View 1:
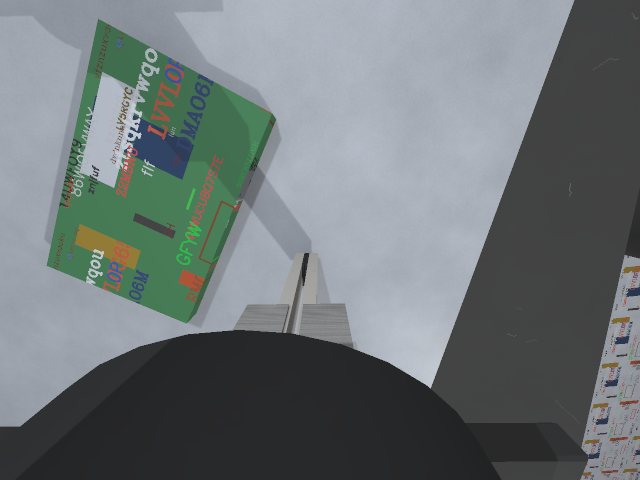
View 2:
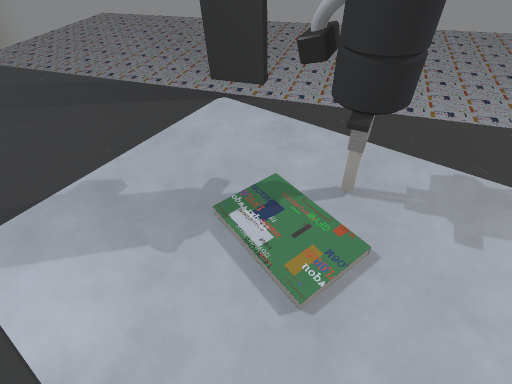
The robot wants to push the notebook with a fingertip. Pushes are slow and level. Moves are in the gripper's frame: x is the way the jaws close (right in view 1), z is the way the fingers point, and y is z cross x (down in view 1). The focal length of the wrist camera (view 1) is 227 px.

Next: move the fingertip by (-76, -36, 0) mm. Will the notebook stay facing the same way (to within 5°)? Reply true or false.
true

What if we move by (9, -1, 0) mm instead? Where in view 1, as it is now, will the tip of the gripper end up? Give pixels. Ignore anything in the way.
(321, 260)
